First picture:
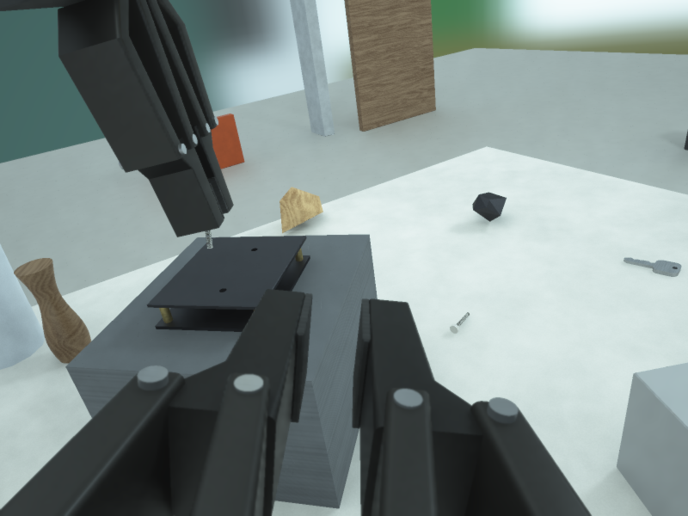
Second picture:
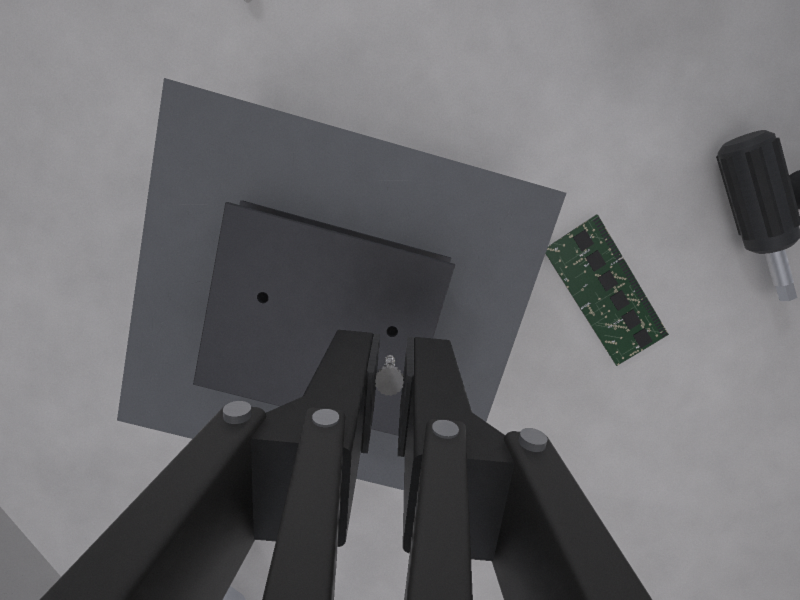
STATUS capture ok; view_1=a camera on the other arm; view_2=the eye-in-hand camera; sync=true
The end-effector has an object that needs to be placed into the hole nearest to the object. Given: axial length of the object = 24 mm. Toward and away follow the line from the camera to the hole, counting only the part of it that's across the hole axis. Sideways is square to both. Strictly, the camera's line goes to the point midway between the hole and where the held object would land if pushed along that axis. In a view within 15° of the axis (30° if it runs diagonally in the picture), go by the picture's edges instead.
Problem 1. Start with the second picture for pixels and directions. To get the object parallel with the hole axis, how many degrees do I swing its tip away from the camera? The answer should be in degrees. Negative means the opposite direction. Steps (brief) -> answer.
If it were straight, the object would be seen about 21° from end-on
It's seen about 13° from end-on
Its rear end leans 21 - 13 = 8° nearer to the camera, so its tip points further from the camera
So: -8

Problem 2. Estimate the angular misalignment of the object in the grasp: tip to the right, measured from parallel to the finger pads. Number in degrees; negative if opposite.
-1
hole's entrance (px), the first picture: (222, 290)
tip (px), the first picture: (210, 247)
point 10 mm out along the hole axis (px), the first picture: (218, 274)
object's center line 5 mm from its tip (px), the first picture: (208, 239)
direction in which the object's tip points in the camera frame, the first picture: [-0.01, 0.87, 0.49]
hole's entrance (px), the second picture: (392, 331)
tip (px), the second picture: (389, 359)
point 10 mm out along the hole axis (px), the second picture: (391, 340)
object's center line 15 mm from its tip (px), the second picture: (389, 372)
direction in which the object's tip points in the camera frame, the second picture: [-0.01, -0.10, 0.99]
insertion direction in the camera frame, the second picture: [0.01, -0.24, 0.97]
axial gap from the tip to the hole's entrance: 26.7 mm
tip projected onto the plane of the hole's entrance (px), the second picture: (392, 332)
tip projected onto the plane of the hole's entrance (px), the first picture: (222, 290)

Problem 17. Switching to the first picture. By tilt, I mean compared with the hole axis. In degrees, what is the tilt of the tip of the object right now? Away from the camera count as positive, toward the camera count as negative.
+4°

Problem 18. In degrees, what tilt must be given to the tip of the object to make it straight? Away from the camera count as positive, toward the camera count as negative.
-4°
